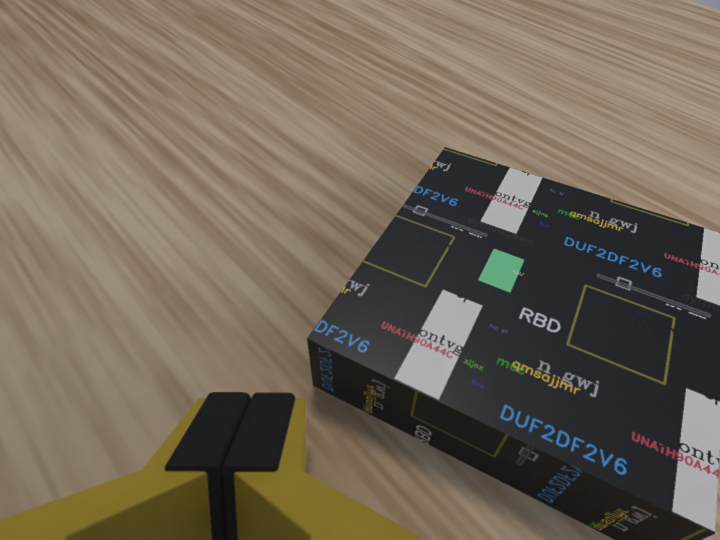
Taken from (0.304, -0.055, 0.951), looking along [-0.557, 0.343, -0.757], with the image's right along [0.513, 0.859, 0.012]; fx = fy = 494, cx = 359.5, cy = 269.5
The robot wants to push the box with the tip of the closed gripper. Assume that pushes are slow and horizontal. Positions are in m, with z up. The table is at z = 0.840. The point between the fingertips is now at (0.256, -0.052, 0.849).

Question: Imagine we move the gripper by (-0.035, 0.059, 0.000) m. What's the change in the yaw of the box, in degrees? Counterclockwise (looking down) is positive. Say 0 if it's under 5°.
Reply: -43
